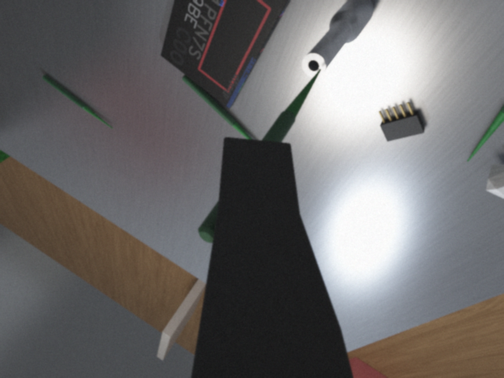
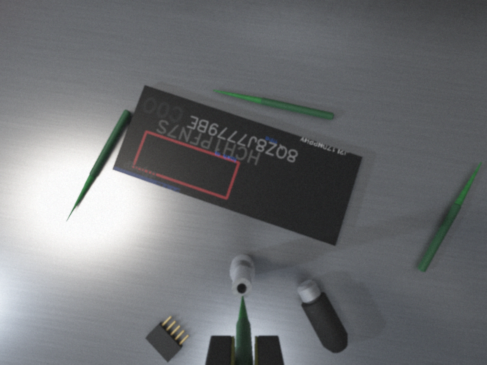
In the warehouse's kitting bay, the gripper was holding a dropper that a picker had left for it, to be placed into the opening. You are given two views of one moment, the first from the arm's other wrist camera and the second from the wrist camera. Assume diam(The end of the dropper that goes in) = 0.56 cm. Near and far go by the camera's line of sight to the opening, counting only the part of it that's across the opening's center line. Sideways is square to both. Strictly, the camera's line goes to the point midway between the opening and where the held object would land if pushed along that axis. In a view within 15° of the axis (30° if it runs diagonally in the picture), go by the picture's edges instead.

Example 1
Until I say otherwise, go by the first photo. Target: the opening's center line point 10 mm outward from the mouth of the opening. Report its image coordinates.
(306, 74)
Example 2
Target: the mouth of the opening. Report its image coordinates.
(313, 65)
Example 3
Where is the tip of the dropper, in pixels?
(320, 69)
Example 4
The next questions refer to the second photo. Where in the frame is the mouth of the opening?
(241, 288)
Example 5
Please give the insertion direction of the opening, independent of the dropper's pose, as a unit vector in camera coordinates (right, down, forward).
[0.00, 0.11, 0.99]
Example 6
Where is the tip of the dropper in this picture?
(242, 296)
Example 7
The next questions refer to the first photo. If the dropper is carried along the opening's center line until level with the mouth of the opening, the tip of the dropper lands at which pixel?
(321, 67)
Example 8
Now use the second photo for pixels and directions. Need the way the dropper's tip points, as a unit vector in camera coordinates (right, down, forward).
[-0.01, 0.07, 1.00]
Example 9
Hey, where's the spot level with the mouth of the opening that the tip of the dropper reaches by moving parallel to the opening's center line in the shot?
(242, 295)
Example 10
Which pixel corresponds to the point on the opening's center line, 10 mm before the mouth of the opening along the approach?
(241, 292)
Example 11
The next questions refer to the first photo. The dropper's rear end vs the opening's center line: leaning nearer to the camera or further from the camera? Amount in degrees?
1° nearer
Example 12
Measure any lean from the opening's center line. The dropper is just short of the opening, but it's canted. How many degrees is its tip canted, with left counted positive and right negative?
+2°
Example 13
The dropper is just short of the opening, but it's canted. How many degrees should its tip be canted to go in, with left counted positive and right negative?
-2°
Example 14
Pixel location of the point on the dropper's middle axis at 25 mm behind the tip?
(303, 94)
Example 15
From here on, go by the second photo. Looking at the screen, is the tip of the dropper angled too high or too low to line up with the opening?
Too high
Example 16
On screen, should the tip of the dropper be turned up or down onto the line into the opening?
down
